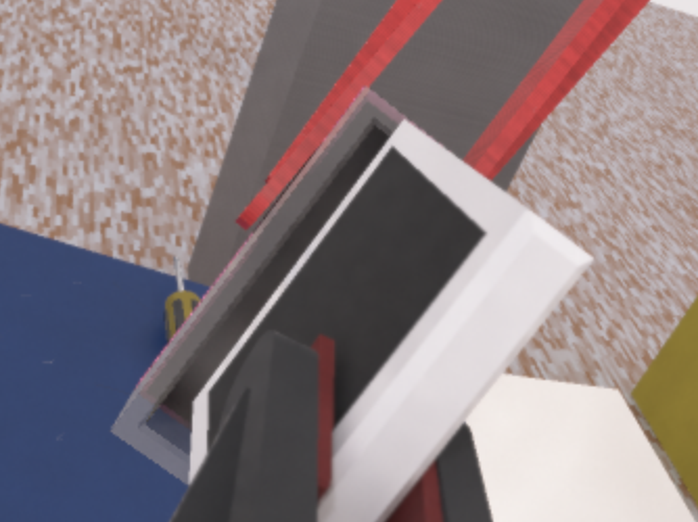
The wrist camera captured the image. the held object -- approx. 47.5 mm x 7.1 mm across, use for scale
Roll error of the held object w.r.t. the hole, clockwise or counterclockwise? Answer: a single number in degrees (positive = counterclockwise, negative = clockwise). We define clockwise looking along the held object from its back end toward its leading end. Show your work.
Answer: Across its leading end, its midline runs from (220, 404) to (417, 141)
Matched to the hole, that would run from (218, 402) to (419, 142)
So it's rolled about 1° counterclockwise
So: 1

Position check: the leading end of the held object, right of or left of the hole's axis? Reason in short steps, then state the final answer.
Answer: Leading end at (316, 275), hole at (293, 307)
Gap along the axis ≈ 2.1 mm
Pushed straight in, it lands at (316, 272)
Its miss has a component of 23.7 px right
Scale that way ≈ 7.27 px/mm
Offset = 23.7 / 7.27 = 3.3 mm
So: Right

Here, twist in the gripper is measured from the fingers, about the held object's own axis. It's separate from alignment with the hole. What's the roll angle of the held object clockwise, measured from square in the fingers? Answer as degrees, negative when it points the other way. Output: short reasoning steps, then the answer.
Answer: Across its leading end, its midline runs from (220, 404) to (417, 141)
Square in the fingers, that would run from (238, 414) to (399, 129)
So it's rolled about 8° clockwise
So: 8

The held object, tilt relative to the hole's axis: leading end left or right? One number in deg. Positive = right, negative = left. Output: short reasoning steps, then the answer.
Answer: Leading end at (316, 275)
50 mm back along its center line: (371, 435)
If it were straight, that would be at (310, 397)
The difference has a component of 61.0 px right
At about 11.53 px/mm, that's 61.0 / 11.53 = 5.3 mm
Its back end leans asin(5.3 / 50) = 6° that way, so its leading end points left
So: -6

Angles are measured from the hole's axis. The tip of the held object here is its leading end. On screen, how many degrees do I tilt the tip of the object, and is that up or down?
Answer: 4°, down

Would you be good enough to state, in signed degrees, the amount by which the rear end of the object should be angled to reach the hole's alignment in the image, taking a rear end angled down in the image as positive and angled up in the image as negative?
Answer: -4°

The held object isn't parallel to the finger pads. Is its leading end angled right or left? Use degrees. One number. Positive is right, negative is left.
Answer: 0

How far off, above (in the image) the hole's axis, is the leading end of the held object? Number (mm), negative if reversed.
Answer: 5.0

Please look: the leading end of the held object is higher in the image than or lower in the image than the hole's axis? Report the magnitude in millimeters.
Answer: Higher, 5.0 mm

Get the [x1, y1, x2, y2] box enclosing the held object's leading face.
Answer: [206, 130, 431, 412]

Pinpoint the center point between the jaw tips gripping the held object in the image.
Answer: (346, 396)

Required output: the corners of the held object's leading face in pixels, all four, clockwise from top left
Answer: (404, 130), (431, 151), (234, 412), (206, 395)

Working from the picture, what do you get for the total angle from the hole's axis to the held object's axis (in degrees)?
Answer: 7 degrees
